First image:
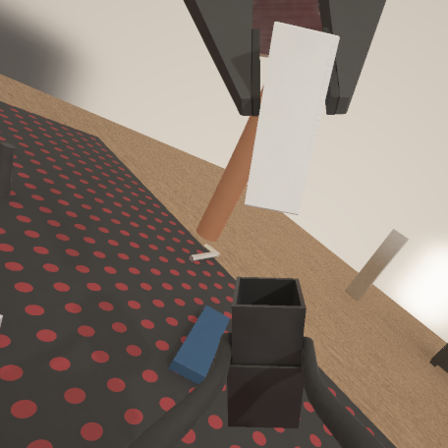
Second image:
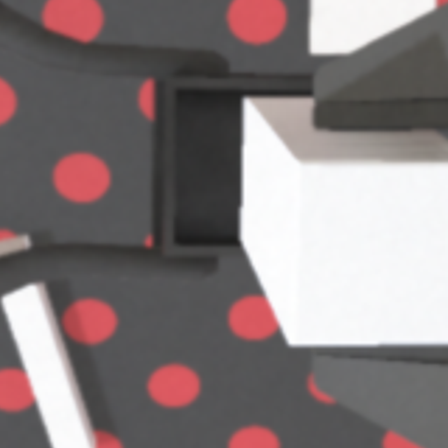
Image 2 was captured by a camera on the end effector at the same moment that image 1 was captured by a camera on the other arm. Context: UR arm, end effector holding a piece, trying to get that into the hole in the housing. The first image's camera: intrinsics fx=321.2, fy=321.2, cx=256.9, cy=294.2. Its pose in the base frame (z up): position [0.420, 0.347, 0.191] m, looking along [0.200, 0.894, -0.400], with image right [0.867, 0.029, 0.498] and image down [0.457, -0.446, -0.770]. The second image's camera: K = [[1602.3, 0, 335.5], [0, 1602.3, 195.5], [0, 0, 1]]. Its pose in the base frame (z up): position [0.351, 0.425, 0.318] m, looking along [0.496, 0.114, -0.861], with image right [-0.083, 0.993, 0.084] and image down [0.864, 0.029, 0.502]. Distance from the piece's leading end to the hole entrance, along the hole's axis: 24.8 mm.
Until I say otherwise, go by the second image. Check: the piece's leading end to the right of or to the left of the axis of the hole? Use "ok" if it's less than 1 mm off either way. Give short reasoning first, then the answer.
Tip at [314, 169], hole at [253, 167]
Gap along the axis ≈ 24.8 mm
Pushed straight in, it lands at [293, 165]
Its miss has a component of 40.0 px to the right
Scale that way ≈ 8.5 px/mm
Offset = 40.0 / 8.5 = 4.7 mm
Final answer: Right
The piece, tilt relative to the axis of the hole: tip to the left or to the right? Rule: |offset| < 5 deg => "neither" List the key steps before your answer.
Tip at [314, 169]
30 mm back along its center line: [365, 229]
If it were straight, that would be at [350, 174]
The difference has a component of 15.4 px to the right
At about 11.83 px/mm, that's 15.4 / 11.83 = 1.3 mm
Its rear end leans asin(1.3 / 30) = 2° that way, so its tip points to the left
Final answer: neither
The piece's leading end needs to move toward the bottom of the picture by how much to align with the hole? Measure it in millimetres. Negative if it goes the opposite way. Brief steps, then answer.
Tip at [314, 169], hole at [253, 167]
Gap along the axis ≈ 24.8 mm
Pushed straight in, it lands at [293, 165]
Its miss has a component of 1.8 px toward the top of the picture
Scale that way ≈ 8.52 px/mm
Offset = 1.8 / 8.52 = 0.2 mm
Final answer: 0.2
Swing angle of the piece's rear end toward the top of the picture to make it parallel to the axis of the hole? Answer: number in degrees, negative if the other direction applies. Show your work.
Tip at [314, 169]
30 mm back along its center line: [365, 229]
If it were straight, that would be at [350, 174]
The difference has a component of 55.5 px toward the bottom of the picture
At about 11.92 px/mm, that's 55.5 / 11.92 = 4.7 mm
Its rear end leans asin(4.7 / 30) = 9° that way, so its tip points toward the top of the picture
Final answer: 9
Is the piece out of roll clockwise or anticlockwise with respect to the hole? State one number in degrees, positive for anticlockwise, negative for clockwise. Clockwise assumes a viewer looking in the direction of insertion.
0
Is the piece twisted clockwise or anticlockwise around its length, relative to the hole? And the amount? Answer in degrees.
0 deg
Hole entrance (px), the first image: [268, 291]
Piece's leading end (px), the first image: [270, 206]
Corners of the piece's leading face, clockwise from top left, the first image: [246, 198], [292, 206], [298, 215], [244, 205]
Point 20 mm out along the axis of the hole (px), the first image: [271, 226]
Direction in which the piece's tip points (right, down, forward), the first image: [-0.18, 0.90, 0.40]
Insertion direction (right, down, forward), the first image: [-0.03, 0.89, 0.45]
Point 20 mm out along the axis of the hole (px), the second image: [265, 170]
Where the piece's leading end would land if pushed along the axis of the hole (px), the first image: [267, 284]
